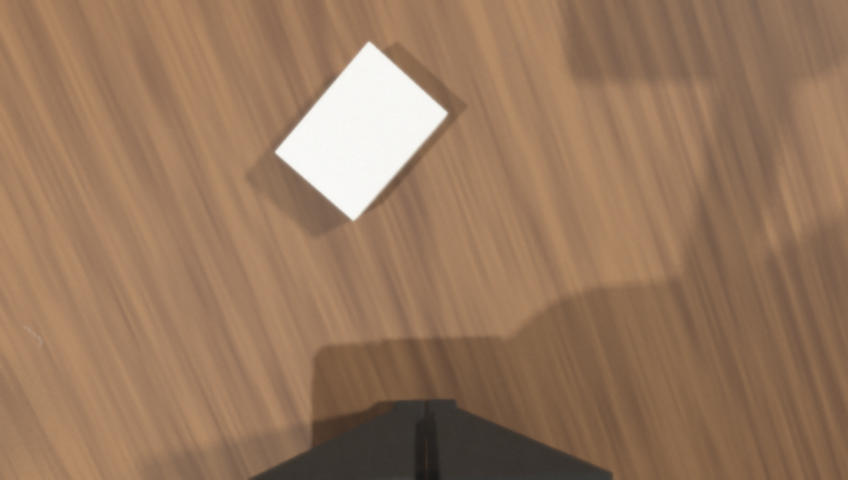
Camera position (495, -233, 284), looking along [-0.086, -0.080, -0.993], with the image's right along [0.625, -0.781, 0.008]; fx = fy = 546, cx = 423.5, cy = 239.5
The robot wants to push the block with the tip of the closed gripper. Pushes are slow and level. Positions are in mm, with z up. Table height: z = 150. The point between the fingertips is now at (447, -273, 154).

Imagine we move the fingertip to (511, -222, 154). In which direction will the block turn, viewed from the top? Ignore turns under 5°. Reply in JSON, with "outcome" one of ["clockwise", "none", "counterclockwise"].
{"outcome": "counterclockwise"}

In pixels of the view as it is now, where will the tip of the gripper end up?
(426, 92)
